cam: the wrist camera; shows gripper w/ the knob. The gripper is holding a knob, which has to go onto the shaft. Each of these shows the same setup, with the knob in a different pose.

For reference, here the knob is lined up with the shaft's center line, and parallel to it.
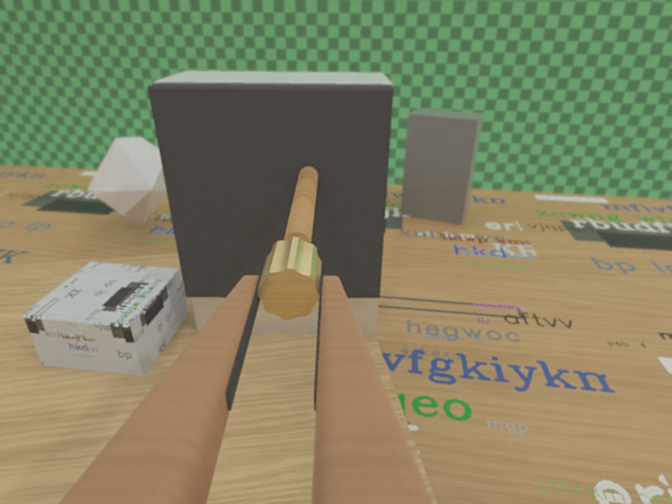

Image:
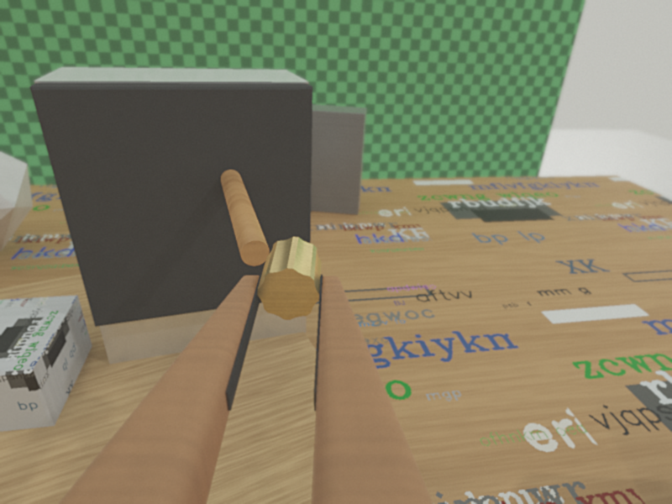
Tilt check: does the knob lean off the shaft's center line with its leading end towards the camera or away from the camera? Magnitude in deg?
5.8° away
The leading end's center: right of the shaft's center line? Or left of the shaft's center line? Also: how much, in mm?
9.6 mm right
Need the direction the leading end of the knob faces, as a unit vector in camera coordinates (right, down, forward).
[-0.01, -0.47, 0.88]
